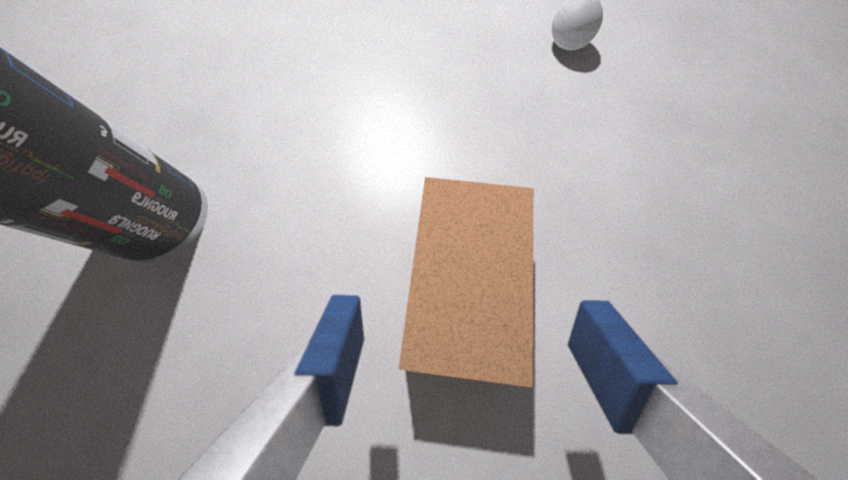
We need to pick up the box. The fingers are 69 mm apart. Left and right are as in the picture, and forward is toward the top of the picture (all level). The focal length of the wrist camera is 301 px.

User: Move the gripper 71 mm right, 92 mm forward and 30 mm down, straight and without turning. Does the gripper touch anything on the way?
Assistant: Yes.

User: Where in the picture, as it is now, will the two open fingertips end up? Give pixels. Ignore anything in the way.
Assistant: (521, 141) and (654, 143)

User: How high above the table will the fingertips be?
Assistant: 22 mm

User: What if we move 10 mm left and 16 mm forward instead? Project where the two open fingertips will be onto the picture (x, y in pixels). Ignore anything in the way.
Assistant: (337, 272) and (537, 276)

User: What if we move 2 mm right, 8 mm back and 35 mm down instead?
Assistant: (381, 343) and (541, 347)

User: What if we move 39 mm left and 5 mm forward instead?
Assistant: (248, 304) and (453, 309)

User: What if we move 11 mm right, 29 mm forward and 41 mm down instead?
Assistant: (405, 264) and (546, 266)

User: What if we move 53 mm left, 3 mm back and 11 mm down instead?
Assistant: (221, 328) and (412, 333)

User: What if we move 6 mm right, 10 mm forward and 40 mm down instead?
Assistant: (394, 303) and (542, 306)
